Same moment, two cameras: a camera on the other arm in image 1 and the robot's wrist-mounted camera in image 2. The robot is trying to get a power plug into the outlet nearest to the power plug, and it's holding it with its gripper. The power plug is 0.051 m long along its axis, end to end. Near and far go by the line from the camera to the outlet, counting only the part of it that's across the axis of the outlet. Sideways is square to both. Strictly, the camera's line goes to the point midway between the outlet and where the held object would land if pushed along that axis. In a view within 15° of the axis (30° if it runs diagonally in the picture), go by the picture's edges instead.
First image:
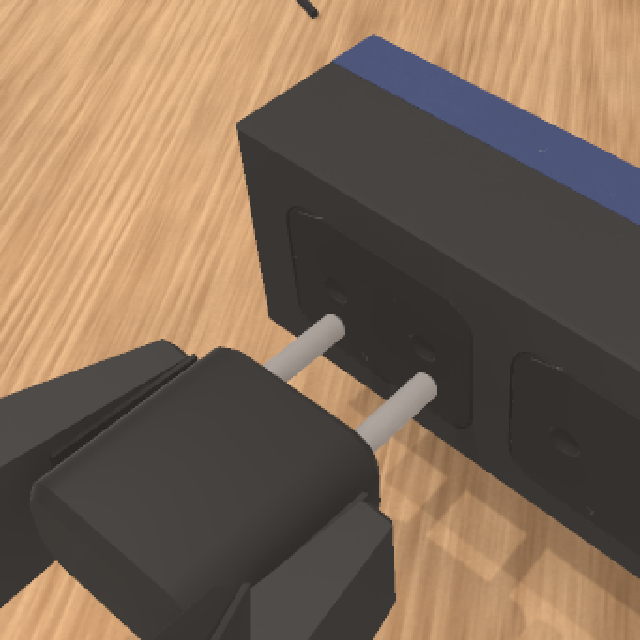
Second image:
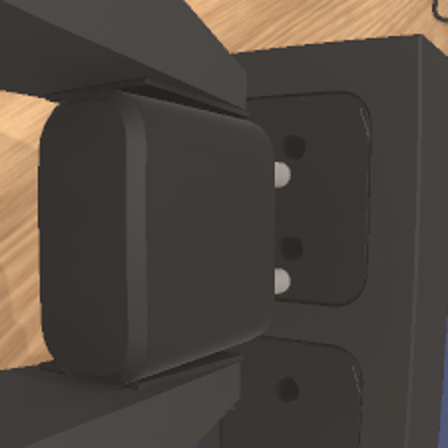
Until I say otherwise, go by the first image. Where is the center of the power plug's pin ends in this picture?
[381, 352]
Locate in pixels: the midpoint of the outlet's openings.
[378, 318]
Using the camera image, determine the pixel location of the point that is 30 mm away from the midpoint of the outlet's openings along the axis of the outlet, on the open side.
[235, 441]
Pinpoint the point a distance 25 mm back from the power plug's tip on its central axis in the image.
[262, 455]
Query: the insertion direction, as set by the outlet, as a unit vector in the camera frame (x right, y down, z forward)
[0.62, -0.50, 0.61]
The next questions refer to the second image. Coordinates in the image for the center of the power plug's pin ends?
[280, 227]
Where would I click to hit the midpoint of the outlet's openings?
[291, 197]
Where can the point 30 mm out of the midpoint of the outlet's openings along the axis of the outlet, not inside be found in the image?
[193, 191]
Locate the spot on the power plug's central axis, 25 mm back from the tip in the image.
[204, 232]
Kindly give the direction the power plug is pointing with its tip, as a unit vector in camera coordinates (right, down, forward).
[0.43, -0.05, 0.90]
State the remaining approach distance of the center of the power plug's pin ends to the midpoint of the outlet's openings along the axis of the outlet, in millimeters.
5.0 mm
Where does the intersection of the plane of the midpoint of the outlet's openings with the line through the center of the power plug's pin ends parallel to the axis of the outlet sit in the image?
[293, 227]
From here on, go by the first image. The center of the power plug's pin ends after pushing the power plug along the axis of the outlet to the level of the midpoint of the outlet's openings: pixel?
[403, 332]
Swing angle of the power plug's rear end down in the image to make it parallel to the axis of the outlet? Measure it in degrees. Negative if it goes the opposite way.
1
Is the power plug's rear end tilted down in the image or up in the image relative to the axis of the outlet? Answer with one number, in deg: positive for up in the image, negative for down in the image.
1
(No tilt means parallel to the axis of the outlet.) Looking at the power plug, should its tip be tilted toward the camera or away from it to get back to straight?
toward
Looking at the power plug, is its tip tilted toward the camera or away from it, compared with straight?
away
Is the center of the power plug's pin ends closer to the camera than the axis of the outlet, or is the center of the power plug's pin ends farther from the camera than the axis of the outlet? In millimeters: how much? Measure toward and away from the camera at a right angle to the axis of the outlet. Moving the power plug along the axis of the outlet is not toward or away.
3.4 mm closer
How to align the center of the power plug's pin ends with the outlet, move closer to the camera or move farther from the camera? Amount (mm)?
3.4 mm farther
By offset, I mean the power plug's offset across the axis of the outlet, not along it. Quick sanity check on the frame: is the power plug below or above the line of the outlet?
Below
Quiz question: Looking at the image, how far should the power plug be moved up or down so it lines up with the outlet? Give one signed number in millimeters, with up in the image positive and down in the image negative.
+4.4 mm
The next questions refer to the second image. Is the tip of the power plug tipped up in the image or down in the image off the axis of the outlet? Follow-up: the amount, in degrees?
1° up
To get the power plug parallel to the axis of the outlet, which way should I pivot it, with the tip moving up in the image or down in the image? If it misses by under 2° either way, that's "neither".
neither
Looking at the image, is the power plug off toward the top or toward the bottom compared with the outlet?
It's off toward the bottom of the image.
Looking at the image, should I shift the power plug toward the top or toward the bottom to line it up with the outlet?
Shift it toward the top of the image.
